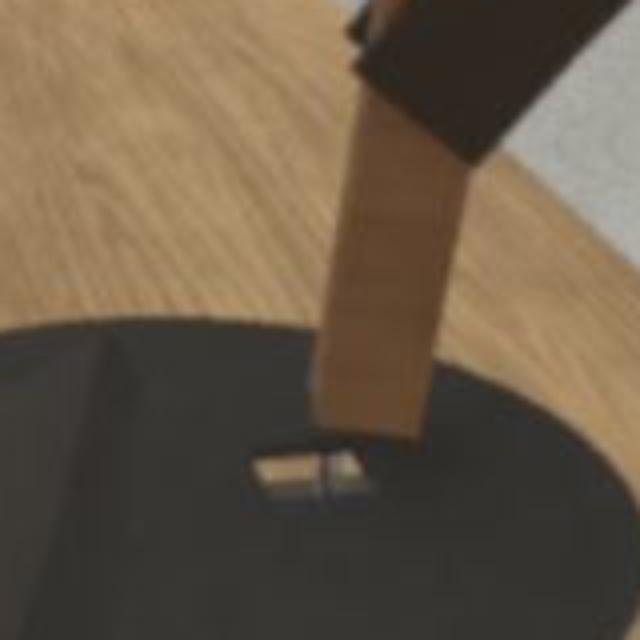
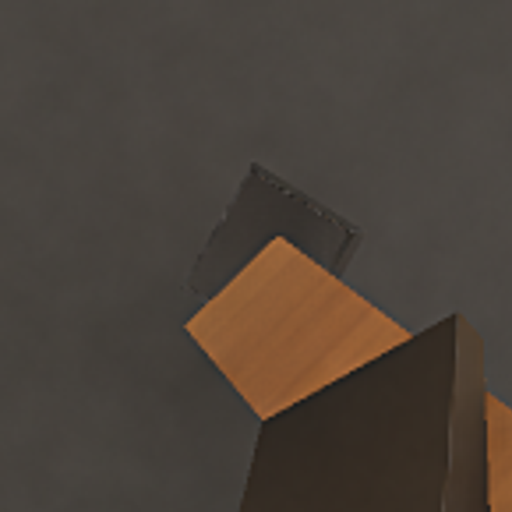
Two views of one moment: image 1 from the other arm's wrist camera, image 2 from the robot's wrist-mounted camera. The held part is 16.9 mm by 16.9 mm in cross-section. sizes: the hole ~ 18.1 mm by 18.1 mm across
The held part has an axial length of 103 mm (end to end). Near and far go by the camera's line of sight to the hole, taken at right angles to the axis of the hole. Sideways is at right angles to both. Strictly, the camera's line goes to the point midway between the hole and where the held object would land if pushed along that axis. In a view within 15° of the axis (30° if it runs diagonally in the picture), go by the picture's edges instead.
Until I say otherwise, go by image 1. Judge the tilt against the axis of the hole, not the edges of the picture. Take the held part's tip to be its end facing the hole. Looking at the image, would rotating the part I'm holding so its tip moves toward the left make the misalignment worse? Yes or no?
Yes
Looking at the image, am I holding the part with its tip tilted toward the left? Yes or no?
Yes
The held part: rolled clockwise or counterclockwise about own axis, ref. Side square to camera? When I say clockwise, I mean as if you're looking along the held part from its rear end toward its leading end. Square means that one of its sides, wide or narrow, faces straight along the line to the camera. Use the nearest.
Counterclockwise
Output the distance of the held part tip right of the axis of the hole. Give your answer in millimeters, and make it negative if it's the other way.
+7
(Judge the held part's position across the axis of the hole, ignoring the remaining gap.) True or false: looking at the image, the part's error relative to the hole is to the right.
True
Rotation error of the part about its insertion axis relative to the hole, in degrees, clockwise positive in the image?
+15
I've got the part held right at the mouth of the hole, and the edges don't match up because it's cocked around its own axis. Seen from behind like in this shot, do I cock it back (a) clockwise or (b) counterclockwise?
b
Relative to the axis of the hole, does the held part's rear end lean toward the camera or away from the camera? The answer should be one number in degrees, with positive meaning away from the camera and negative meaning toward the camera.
0
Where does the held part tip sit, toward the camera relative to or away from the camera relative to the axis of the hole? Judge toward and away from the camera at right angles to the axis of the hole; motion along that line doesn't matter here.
Away
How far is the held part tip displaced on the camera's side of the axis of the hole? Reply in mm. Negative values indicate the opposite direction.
-2
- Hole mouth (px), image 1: [314, 465]
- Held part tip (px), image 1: [362, 410]
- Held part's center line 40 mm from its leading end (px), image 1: [405, 176]
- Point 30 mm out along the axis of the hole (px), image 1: [324, 295]
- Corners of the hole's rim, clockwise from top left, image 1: [247, 445], [350, 436], [384, 486], [275, 496]
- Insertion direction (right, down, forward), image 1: [-0.03, 0.87, 0.48]
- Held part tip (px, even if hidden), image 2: [273, 322]
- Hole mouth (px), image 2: [275, 260]
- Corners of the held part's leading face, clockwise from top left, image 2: [188, 325], [277, 239], [353, 319], [268, 403]
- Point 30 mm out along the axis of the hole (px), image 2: [366, 303]
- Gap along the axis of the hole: 9 mm
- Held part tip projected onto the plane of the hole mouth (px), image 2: [248, 308]
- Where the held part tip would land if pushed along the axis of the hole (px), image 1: [358, 461]
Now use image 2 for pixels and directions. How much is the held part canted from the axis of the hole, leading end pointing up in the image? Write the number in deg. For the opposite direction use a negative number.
+5
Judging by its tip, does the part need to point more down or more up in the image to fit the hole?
down
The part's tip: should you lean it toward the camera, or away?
toward
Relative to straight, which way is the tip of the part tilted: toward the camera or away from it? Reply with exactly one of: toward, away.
away
